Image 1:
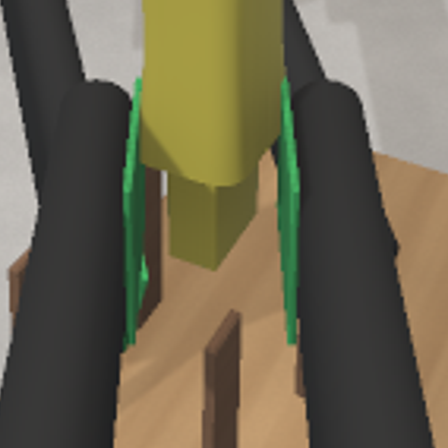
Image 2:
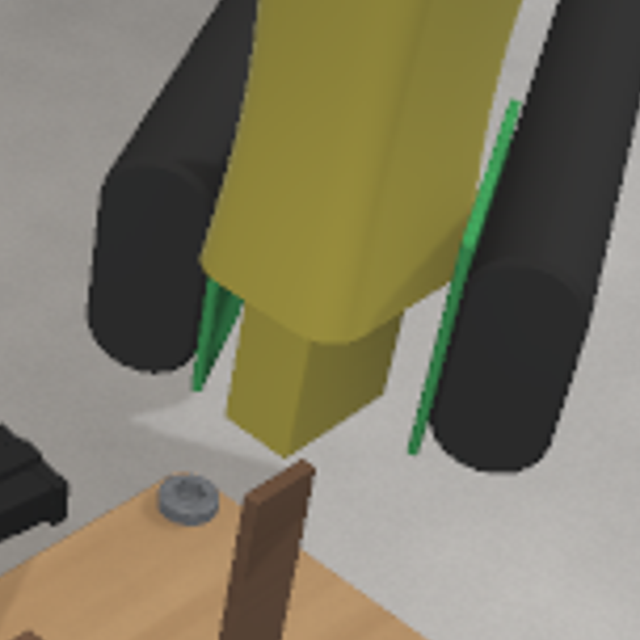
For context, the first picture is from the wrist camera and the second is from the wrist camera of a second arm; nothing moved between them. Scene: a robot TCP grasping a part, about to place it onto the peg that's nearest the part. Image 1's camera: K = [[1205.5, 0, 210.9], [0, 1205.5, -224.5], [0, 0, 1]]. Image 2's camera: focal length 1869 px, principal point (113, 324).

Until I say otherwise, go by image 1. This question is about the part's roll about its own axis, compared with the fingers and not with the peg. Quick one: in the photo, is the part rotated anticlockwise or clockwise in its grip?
It's rotated clockwise in its grip.
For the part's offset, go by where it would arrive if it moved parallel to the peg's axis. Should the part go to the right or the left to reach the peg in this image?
The right
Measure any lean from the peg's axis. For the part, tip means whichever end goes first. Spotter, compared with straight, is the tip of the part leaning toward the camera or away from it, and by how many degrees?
Toward the camera, 1.8°
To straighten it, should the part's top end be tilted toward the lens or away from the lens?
Toward the lens, 1.8 degrees.
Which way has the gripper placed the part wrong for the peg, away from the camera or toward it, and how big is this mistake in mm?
Away from the camera, 4 mm.
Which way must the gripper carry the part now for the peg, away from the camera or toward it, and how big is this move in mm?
Toward the camera, 4 mm.
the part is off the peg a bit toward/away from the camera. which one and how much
away, 4 mm
